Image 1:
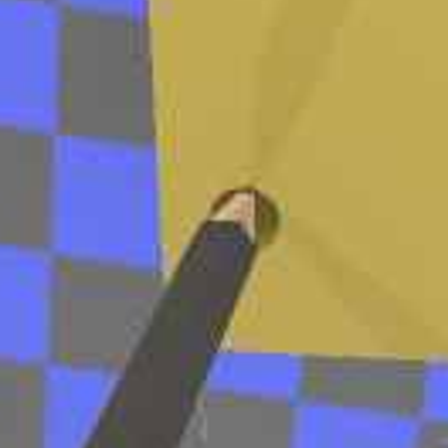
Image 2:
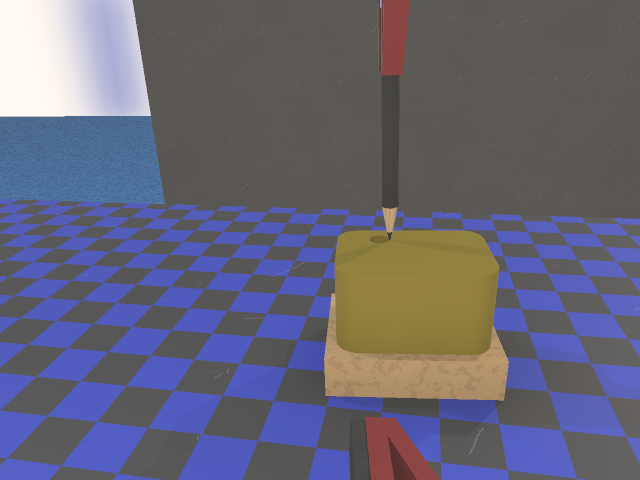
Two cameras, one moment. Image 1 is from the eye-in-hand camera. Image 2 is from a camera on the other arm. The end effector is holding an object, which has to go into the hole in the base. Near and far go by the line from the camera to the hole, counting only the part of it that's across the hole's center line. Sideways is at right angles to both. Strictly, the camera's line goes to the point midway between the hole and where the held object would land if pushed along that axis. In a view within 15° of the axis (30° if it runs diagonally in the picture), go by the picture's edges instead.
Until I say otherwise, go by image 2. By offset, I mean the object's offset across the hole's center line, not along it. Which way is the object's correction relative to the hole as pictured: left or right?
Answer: Left
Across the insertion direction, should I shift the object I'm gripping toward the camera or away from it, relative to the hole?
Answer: I should shift it away from the camera.
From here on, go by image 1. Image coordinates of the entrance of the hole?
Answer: (245, 220)
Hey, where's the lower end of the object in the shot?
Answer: (250, 187)
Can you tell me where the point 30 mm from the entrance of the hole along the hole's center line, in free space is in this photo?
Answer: (177, 360)
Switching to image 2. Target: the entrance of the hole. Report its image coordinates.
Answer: (379, 239)
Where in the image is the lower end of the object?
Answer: (389, 239)
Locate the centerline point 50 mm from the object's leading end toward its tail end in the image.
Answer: (390, 114)
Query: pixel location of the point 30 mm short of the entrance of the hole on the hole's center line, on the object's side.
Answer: (380, 167)
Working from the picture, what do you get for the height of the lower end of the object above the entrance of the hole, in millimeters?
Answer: 0 mm
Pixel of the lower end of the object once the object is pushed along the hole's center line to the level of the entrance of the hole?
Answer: (389, 240)
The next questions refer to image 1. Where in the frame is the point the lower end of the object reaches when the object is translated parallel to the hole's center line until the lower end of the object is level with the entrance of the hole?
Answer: (251, 187)
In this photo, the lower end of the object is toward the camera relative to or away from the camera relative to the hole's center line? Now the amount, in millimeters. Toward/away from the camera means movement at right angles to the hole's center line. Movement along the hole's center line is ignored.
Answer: toward, 4 mm
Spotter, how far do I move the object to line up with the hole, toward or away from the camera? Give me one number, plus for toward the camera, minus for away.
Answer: -4 mm
